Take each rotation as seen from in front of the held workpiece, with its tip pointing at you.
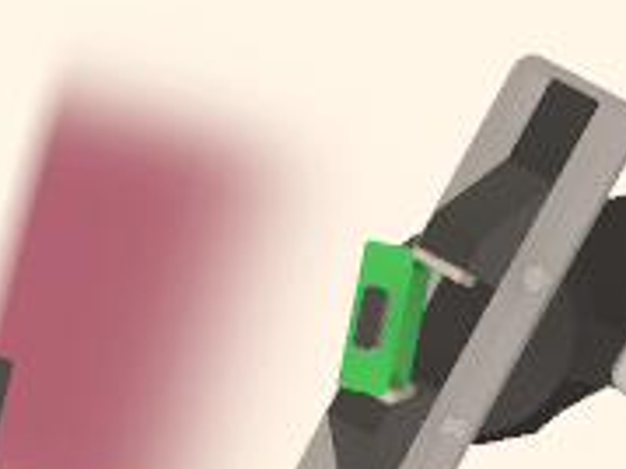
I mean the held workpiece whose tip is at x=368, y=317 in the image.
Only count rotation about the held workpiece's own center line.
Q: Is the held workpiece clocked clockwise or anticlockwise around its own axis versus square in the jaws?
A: anticlockwise
